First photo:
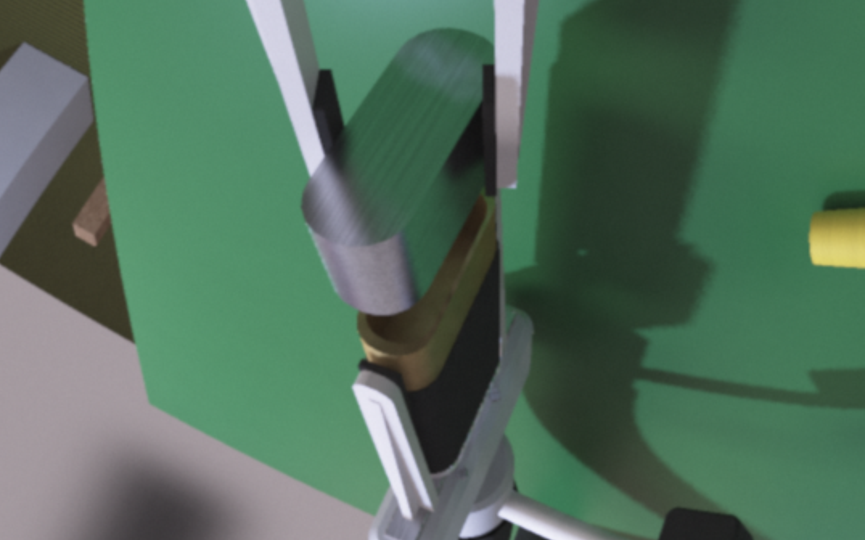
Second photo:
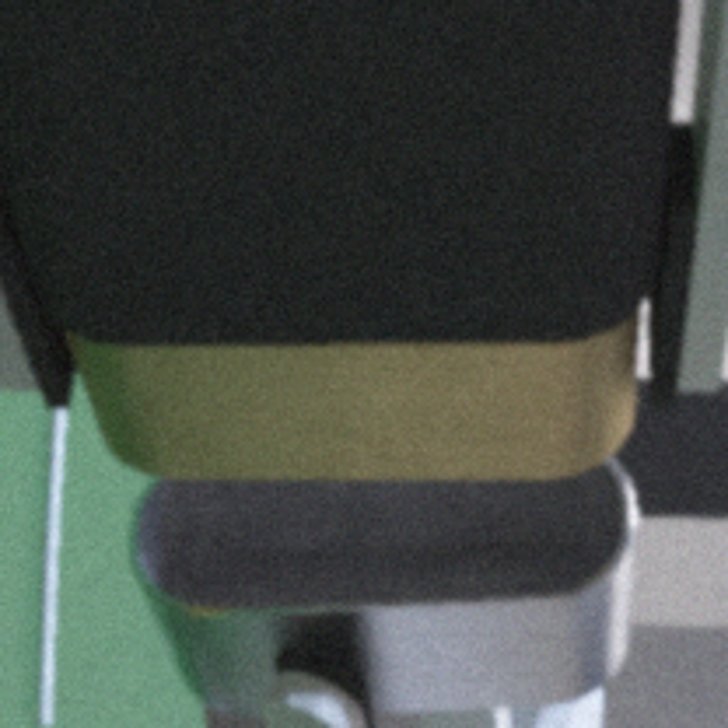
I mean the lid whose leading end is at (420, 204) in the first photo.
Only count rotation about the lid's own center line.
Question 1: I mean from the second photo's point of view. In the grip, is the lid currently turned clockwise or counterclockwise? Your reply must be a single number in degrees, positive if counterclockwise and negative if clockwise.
25
